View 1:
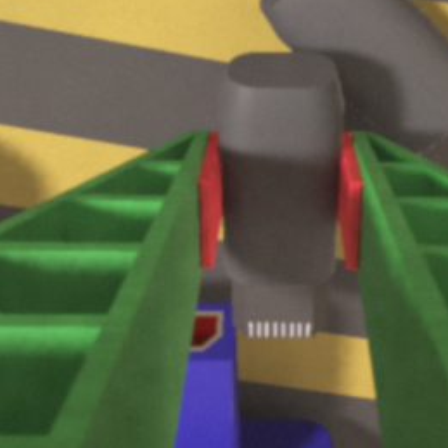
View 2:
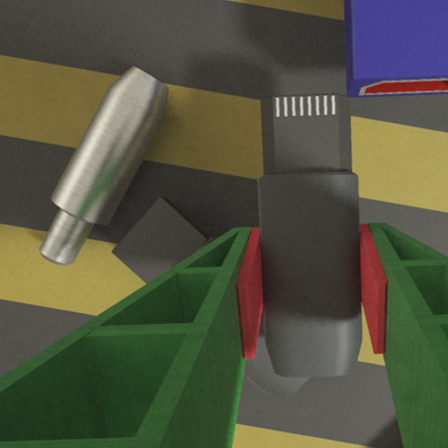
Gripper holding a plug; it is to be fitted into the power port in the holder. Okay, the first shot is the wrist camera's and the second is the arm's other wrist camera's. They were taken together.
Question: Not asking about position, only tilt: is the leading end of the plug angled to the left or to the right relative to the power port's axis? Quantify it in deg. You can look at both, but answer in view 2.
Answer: 0°
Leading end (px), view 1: [279, 323]
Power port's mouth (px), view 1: [169, 331]
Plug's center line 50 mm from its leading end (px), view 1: [280, 97]
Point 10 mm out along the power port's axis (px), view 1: [165, 292]
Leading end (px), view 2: [305, 98]
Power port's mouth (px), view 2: [412, 86]
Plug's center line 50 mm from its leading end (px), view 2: [313, 343]
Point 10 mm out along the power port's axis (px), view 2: [413, 138]
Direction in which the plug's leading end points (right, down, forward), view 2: [-0.03, -1.00, -0.09]
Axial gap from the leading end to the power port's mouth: 1 mm
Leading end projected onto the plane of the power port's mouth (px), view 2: [305, 91]
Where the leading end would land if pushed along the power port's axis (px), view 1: [279, 328]
